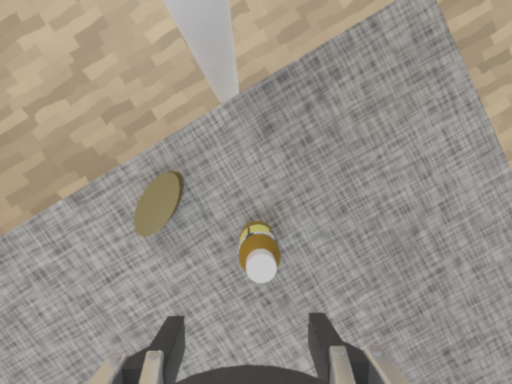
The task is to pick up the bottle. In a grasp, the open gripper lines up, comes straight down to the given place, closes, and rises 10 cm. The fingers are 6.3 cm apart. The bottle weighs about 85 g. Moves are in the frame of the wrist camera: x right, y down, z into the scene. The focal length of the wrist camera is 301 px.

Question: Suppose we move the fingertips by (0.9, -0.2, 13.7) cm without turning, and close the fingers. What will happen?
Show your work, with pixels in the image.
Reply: Open fingertips: (227, 263) and (292, 262)
Their height above the table: 8.3 cm
Way in: clear.
The fingers overlap it by 1.5 cm from their tips.
Width at the pads: 2.7 cm
Once gripped, the pads press on it head-on.
Weight: about 85 g
Center of mass: (258, 249), 0.1 cm horizontally from the middle of where it's gripped
The pads can hold that.
Answer: It's held firmly, and lifts cleanly.
